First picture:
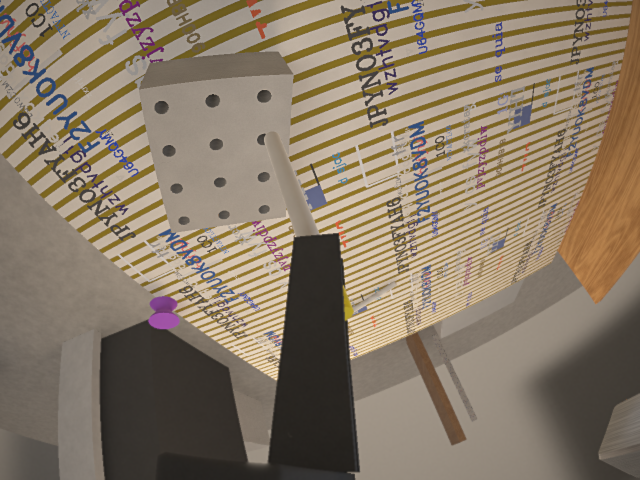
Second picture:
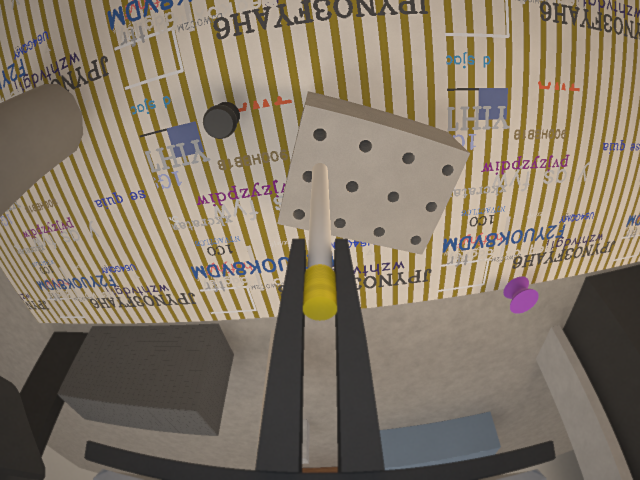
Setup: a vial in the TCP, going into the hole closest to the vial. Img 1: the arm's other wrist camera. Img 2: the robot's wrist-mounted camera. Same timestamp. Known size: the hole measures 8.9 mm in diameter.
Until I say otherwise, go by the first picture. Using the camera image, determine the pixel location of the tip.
(271, 137)
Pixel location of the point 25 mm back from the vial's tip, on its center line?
(281, 165)
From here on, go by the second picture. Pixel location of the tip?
(319, 169)
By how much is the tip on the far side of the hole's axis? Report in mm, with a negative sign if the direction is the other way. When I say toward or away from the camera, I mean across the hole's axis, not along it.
+4.1
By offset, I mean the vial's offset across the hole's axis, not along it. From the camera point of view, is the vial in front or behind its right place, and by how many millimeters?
Behind, 4.1 mm
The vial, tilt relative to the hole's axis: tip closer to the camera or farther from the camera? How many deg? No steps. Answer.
0 degrees
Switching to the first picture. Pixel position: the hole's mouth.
(264, 96)
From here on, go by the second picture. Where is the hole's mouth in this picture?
(319, 134)
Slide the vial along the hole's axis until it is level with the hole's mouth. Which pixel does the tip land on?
(320, 140)
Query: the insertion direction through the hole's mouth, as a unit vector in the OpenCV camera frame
[0.00, -0.57, 0.82]
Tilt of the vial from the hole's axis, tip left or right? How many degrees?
0 degrees
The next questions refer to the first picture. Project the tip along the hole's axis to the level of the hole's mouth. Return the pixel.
(257, 98)
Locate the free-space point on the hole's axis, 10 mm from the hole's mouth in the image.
(266, 103)
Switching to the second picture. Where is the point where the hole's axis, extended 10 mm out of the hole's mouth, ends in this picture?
(319, 139)
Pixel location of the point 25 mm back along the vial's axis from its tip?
(319, 189)
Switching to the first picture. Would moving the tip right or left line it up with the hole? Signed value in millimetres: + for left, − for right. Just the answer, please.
-4.1
